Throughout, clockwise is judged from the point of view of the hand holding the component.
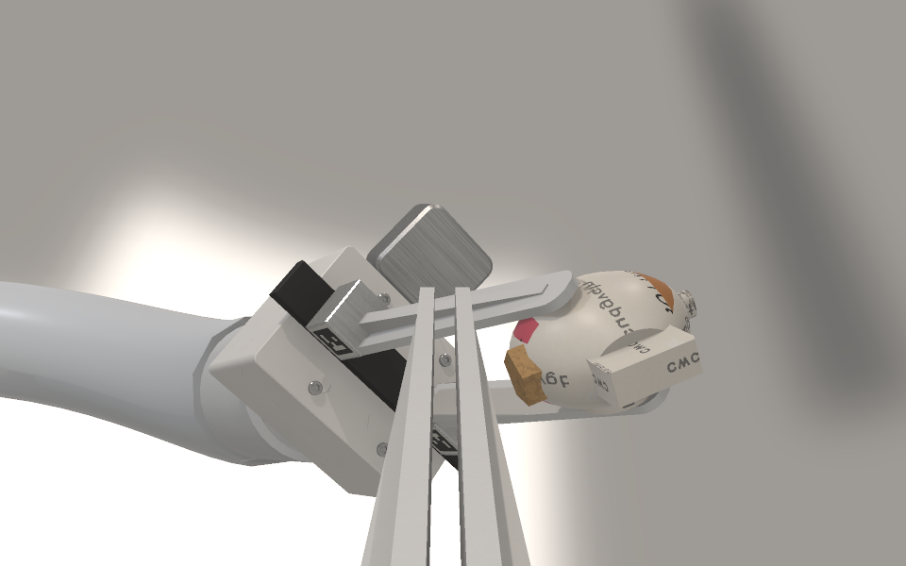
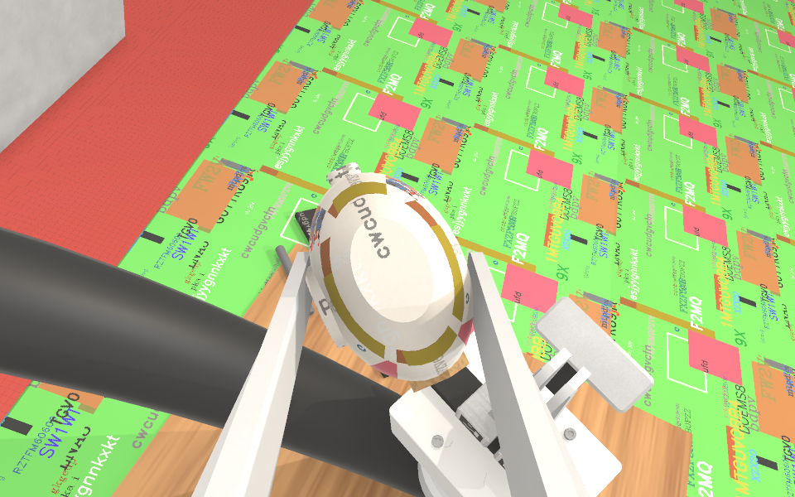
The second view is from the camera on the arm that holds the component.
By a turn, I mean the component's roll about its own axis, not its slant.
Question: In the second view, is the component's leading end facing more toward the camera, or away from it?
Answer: Away

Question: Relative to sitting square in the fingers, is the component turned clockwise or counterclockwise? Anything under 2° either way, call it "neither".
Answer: Counterclockwise
